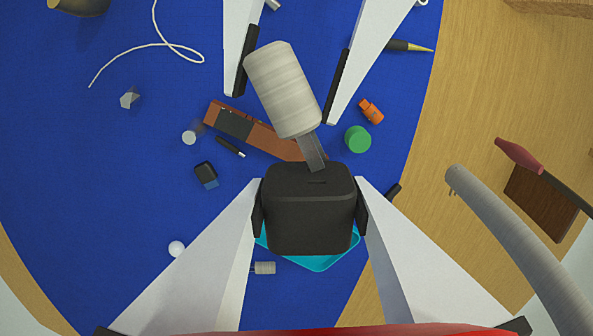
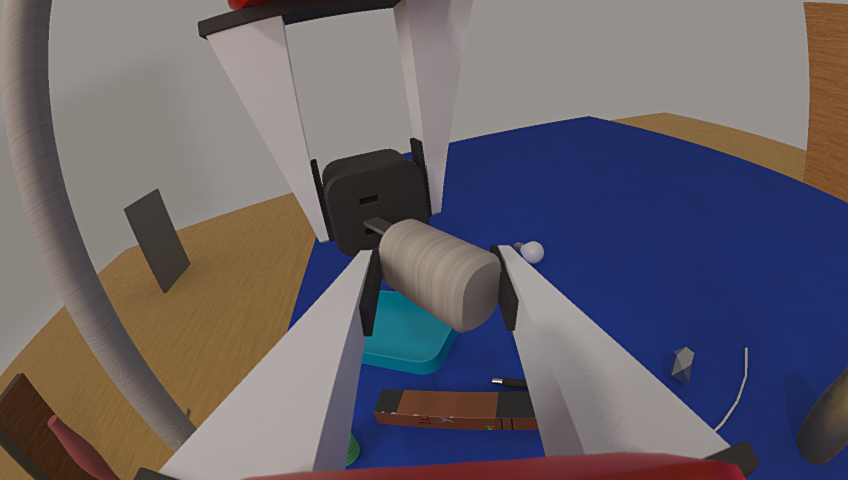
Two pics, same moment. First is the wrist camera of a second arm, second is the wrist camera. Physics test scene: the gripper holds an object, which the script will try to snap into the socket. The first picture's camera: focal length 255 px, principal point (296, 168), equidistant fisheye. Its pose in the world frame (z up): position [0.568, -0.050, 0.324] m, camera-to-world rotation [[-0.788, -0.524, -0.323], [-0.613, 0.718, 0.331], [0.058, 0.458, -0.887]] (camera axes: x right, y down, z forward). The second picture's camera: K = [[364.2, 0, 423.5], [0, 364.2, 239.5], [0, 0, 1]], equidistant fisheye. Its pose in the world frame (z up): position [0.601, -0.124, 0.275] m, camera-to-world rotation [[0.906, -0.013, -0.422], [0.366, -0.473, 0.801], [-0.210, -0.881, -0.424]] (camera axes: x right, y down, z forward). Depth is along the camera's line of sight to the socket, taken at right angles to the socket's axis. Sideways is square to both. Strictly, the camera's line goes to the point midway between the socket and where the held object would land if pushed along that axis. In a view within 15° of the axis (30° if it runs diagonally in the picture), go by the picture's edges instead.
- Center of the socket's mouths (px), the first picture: (315, 175)
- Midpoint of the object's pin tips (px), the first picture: (319, 164)
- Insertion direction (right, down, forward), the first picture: [0.03, 0.90, 0.43]
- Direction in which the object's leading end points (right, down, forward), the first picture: [0.42, 0.85, 0.32]
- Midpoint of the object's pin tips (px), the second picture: (371, 235)
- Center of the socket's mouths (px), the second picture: (372, 215)
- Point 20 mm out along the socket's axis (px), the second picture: (382, 235)
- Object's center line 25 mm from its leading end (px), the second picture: (412, 258)
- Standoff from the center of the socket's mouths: 2 mm
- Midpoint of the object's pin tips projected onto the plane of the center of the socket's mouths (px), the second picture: (370, 234)
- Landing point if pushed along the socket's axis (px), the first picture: (319, 167)
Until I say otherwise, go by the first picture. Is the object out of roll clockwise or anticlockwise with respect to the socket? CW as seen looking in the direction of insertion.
Clockwise
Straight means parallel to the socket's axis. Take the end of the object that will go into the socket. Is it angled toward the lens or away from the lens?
Toward the lens
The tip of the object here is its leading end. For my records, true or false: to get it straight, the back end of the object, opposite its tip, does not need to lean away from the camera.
True
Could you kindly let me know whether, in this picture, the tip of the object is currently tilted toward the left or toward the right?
The tip is tilted toward the right.
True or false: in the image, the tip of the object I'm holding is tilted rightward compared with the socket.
True
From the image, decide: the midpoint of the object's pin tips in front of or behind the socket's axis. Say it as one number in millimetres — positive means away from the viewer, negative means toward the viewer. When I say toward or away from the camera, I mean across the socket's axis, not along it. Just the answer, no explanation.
7
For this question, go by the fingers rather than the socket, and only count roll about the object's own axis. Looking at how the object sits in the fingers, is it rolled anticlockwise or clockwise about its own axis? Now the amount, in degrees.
1° clockwise
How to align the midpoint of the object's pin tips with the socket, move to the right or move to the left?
Left
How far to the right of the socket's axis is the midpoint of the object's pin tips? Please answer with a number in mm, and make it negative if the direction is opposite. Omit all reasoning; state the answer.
2
